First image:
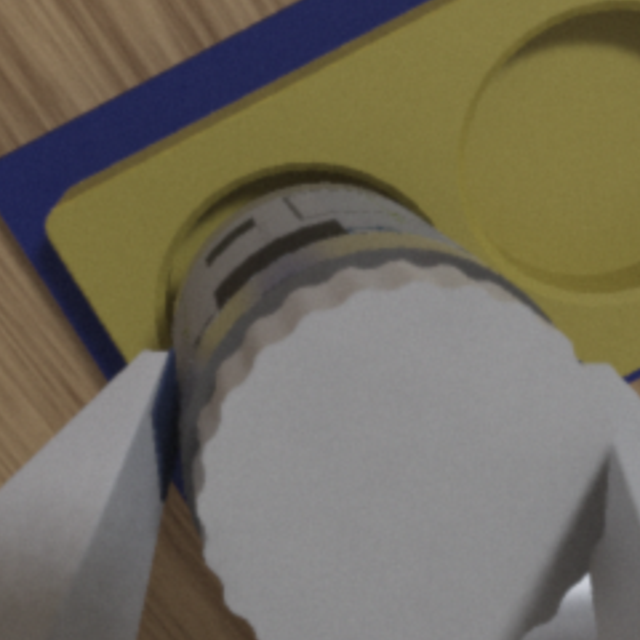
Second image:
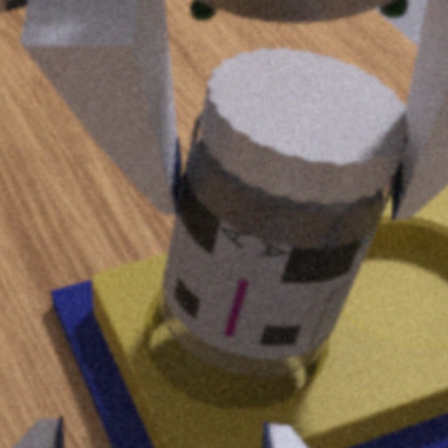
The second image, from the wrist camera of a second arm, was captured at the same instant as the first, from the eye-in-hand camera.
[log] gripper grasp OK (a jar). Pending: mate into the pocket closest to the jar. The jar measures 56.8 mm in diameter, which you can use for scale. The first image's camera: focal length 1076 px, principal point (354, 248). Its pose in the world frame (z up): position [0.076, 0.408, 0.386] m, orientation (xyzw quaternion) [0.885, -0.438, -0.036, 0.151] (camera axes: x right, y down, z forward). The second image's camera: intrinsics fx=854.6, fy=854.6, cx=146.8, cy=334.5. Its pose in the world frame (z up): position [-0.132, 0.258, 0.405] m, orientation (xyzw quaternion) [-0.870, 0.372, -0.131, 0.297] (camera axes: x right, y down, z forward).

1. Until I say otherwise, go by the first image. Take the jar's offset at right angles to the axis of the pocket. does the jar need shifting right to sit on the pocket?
no
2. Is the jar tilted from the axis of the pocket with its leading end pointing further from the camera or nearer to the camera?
Further
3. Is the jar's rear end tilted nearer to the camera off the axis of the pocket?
Yes
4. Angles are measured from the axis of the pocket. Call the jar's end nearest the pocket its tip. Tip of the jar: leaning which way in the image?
Left
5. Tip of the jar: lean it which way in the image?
Right
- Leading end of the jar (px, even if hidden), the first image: (319, 325)
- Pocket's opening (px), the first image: (308, 311)
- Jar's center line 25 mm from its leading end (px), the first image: (341, 363)
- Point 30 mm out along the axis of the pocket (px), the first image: (312, 371)
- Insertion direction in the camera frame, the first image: [-0.07, -0.30, 0.95]
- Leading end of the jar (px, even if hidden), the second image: (244, 313)
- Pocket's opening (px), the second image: (236, 331)
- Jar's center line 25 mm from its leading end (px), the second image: (262, 256)
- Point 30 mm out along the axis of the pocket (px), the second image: (244, 270)
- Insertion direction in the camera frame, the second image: [-0.01, 0.61, 0.79]
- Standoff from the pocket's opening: 9.1 mm
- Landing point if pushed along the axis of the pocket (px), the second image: (241, 330)
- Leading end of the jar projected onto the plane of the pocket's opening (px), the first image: (317, 309)
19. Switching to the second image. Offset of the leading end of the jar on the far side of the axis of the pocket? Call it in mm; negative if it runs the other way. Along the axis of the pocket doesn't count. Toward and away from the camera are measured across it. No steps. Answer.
0.5
